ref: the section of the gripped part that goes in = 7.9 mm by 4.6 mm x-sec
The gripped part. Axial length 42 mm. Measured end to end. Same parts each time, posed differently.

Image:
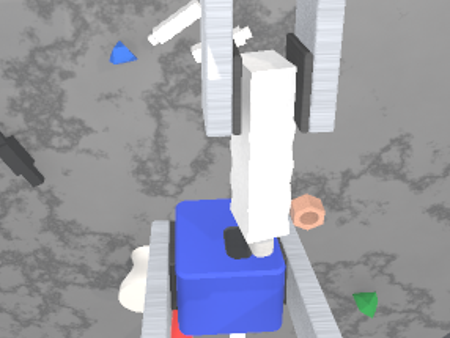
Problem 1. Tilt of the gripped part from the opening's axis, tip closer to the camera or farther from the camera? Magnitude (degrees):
0°

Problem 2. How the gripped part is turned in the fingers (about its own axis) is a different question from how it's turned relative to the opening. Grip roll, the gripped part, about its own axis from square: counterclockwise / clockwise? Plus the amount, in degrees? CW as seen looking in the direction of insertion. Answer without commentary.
12° counterclockwise

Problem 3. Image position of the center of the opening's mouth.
(237, 241)

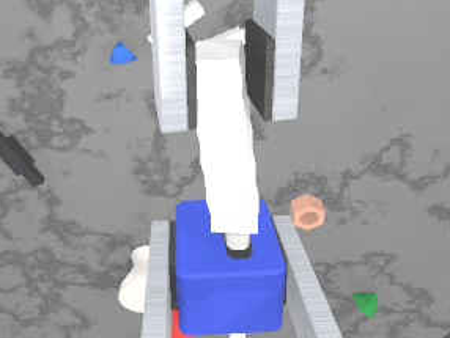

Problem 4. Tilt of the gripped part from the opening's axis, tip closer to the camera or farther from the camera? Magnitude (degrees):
3° farther

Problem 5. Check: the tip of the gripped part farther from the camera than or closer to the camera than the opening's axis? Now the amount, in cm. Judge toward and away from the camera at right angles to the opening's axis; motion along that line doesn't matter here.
0.2 cm closer

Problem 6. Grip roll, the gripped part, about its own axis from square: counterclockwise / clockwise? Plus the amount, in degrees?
19° clockwise

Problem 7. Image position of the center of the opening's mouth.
(237, 241)

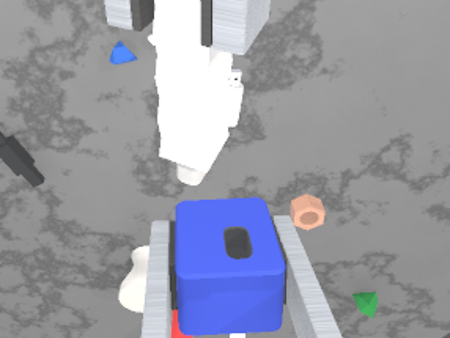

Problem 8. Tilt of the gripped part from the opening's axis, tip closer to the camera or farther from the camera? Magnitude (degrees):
9° farther

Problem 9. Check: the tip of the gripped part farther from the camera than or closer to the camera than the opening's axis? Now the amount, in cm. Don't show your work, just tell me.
0.6 cm closer

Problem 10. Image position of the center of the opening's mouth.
(237, 241)

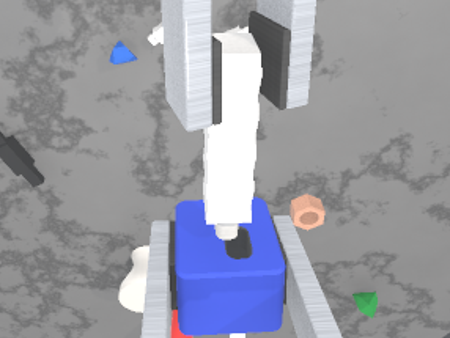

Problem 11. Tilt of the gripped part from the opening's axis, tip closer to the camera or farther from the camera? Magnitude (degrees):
4° farther

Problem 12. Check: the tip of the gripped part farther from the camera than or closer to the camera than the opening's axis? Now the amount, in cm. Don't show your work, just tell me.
0.0 cm

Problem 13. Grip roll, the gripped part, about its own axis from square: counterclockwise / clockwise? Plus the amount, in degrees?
18° clockwise

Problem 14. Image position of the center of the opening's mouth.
(237, 241)

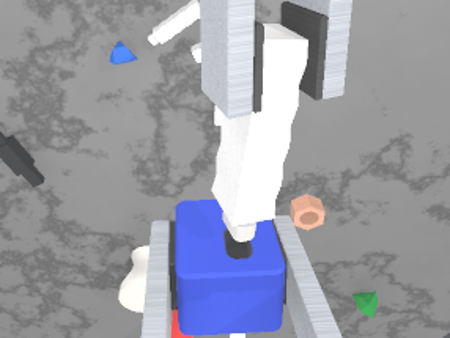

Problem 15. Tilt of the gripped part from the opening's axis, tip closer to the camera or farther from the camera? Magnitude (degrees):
1° closer

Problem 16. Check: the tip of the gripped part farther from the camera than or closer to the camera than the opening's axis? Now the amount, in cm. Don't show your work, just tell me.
0.3 cm closer

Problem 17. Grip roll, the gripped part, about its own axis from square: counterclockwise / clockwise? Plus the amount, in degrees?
0°

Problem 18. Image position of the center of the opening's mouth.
(237, 241)

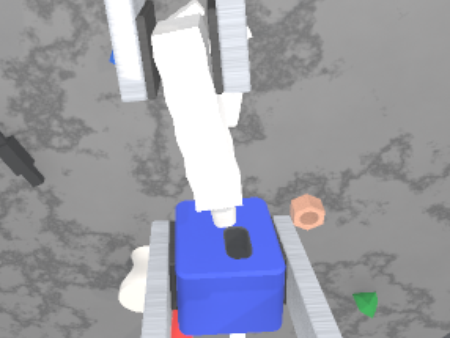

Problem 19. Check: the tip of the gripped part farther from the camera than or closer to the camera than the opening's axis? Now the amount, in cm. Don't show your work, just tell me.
0.1 cm closer

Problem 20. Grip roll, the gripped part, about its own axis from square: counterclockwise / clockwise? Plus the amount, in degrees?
2° clockwise

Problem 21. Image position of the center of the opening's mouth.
(237, 241)

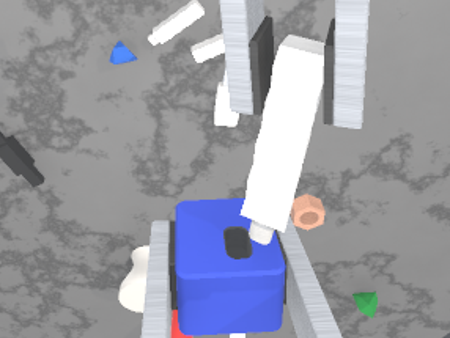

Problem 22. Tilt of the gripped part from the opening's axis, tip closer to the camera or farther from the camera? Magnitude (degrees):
3° closer

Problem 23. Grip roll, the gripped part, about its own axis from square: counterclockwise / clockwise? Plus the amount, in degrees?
1° counterclockwise

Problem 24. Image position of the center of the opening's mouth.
(237, 241)
